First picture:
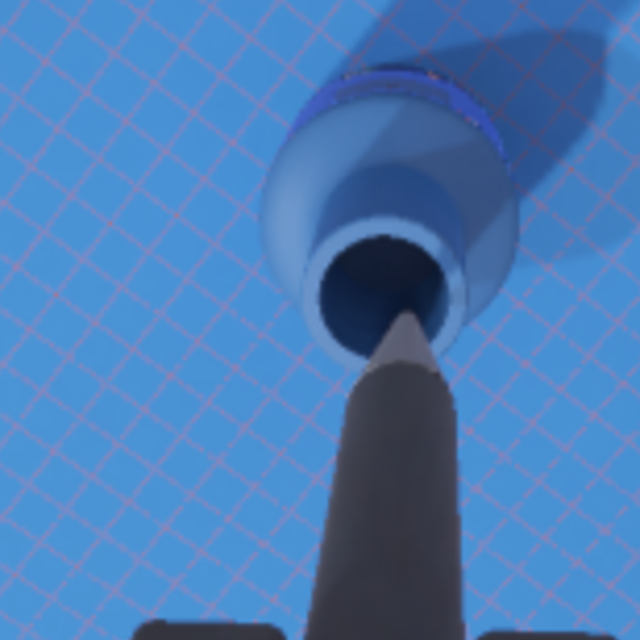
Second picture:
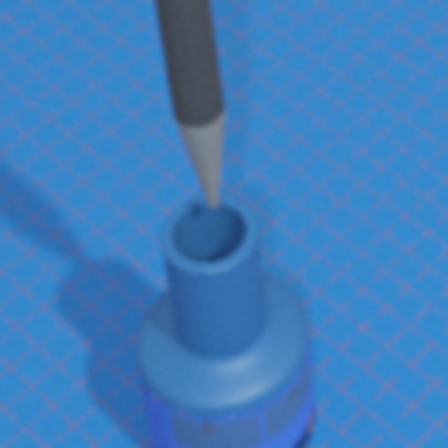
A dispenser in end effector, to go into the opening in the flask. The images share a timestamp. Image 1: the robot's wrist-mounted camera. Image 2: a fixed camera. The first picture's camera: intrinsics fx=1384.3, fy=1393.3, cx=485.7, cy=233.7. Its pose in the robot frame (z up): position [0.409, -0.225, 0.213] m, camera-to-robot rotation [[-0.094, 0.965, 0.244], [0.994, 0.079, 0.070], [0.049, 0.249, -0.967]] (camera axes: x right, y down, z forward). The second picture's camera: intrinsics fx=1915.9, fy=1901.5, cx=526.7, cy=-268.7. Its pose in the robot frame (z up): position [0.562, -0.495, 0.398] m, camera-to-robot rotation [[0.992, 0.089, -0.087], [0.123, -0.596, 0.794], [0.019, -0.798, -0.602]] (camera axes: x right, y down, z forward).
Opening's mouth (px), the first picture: [384, 299]
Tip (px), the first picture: [407, 321]
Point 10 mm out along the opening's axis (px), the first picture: [382, 323]
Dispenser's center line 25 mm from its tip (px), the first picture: [402, 389]
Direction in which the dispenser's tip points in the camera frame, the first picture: [-0.03, -0.23, 0.97]
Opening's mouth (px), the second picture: [209, 232]
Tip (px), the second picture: [213, 203]
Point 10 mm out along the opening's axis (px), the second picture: [205, 204]
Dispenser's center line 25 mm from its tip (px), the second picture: [202, 131]
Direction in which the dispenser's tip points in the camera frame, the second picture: [0.00, 0.79, 0.61]
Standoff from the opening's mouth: 6.5 mm
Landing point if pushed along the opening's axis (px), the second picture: [215, 222]
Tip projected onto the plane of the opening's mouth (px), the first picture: [407, 305]

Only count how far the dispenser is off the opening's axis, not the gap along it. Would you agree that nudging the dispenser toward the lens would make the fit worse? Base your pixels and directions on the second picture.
No

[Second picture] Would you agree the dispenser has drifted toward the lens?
No

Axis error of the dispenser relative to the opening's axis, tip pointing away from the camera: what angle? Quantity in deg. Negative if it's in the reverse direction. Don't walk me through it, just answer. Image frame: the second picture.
1

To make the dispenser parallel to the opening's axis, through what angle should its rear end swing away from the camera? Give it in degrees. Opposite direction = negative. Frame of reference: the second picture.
1

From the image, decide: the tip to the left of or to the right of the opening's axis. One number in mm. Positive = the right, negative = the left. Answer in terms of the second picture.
1.6

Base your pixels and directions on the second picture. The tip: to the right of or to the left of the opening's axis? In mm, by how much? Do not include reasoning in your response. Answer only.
1.6 mm right

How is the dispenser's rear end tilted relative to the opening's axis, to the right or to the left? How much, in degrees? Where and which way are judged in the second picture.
1° left

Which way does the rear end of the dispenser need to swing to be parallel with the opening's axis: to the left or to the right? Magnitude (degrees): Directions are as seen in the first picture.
1° right

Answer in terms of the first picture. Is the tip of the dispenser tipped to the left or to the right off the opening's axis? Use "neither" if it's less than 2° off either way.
neither
